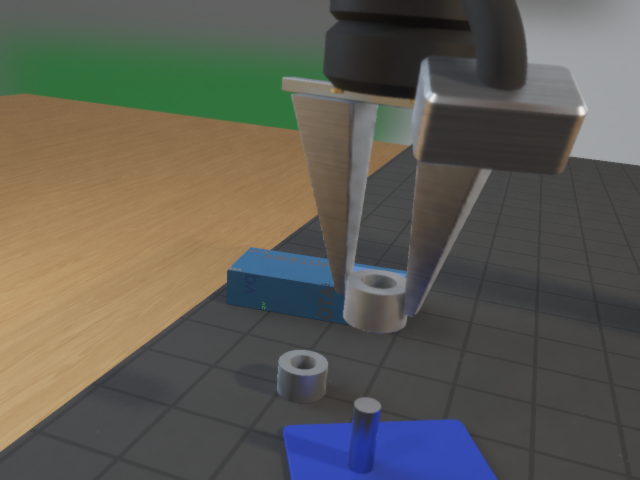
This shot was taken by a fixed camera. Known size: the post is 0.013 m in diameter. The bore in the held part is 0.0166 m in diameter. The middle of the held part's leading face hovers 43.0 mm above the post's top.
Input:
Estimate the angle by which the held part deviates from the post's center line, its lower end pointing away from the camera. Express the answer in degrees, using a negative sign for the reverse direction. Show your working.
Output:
If it were straight, the held part would be seen about 64° from end-on
It's seen about 64° from end-on
Its back end leans 64 - 64 = 0°
Answer: 0

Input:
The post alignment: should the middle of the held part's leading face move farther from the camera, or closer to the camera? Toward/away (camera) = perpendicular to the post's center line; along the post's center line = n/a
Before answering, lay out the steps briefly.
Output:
Lower end at [374, 318], post at [367, 404]
Gap along the axis ≈ 43.0 mm
Pushed straight on, it lands at [365, 397]
Its miss has a component of 7.5 px farther from the camera
Scale that way ≈ 1.15 px/mm
Offset = 7.5 / 1.15 = 6.5 mm
Answer: closer

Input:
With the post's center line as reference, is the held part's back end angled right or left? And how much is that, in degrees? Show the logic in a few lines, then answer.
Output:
Lower end at [374, 318]
10 mm back along its center line: [376, 299]
If it were straight, that would be at [376, 299]
The difference has a component of 0.0 px left
At about 2.16 px/mm, that's 0.0 / 2.16 = 0.0 mm
Its back end leans asin(0.0 / 10) = 0° that way
Answer: 0°

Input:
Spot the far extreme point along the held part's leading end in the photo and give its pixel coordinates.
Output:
[376, 305]

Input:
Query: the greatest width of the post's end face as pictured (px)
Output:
27 px

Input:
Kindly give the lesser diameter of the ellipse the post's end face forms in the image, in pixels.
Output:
15 px

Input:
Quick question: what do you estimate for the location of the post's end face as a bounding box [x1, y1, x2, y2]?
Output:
[354, 397, 380, 412]

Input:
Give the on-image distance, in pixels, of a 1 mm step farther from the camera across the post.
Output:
1.2

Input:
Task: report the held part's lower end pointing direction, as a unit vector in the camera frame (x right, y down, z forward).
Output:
[-0.08, 0.94, 0.34]

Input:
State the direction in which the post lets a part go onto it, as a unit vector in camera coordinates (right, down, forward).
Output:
[-0.08, 0.94, 0.34]

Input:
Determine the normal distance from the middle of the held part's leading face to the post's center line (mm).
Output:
6.8 mm
